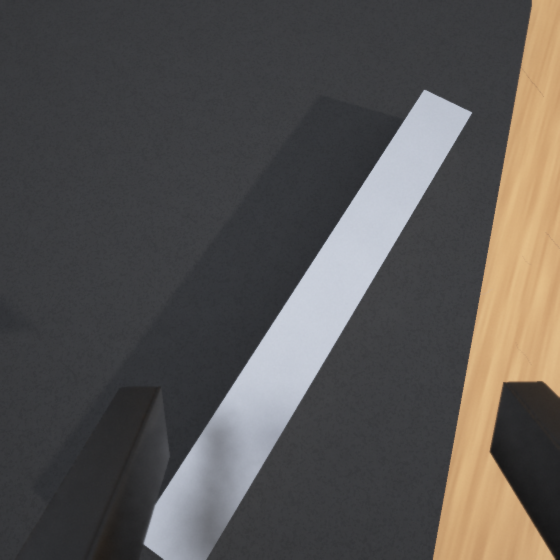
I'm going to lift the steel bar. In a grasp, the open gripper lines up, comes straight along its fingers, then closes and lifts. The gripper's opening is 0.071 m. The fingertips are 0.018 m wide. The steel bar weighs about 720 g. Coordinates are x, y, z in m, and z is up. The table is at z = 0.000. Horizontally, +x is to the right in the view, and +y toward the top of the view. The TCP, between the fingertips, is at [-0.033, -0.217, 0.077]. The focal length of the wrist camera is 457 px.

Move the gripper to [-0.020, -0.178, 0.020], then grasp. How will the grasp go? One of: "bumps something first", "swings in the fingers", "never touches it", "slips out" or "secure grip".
slips out

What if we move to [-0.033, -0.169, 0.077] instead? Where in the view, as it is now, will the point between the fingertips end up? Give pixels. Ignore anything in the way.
[324, 221]

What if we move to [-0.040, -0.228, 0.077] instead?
[295, 476]

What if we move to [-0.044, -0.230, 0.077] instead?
[276, 486]

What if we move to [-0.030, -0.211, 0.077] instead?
[344, 393]
